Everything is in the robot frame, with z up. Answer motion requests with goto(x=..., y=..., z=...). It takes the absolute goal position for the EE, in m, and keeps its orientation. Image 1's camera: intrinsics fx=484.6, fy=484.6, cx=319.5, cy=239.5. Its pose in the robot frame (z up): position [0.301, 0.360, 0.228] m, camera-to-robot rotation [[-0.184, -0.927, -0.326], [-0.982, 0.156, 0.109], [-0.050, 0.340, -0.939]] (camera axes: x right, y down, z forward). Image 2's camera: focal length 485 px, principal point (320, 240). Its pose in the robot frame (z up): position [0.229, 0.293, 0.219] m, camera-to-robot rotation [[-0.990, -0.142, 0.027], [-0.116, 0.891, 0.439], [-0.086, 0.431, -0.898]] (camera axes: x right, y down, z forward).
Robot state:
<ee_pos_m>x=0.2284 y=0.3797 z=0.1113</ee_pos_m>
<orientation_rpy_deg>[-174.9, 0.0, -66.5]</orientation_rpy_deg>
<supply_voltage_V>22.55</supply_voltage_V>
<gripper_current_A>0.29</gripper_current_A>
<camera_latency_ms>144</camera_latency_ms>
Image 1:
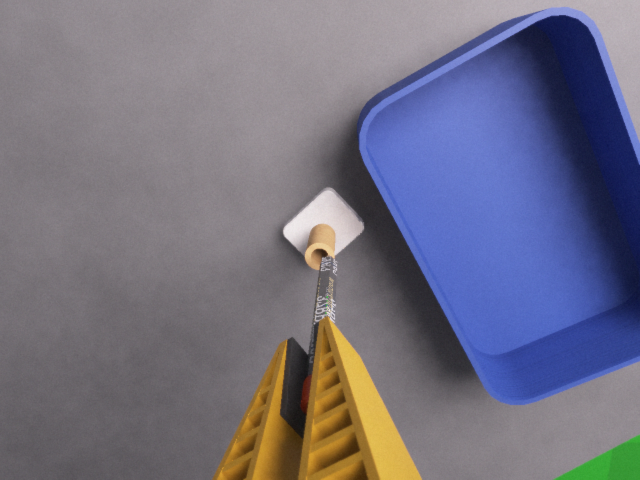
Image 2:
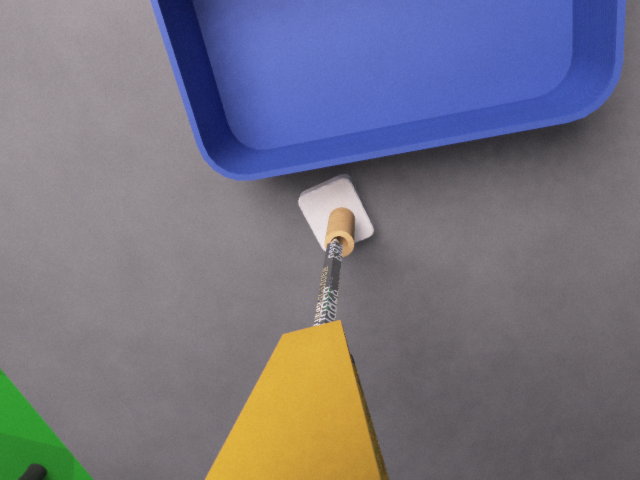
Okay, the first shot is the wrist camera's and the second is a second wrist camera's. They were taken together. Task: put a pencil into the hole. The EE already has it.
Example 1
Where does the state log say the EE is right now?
x=0.2284 y=0.3797 z=0.1113
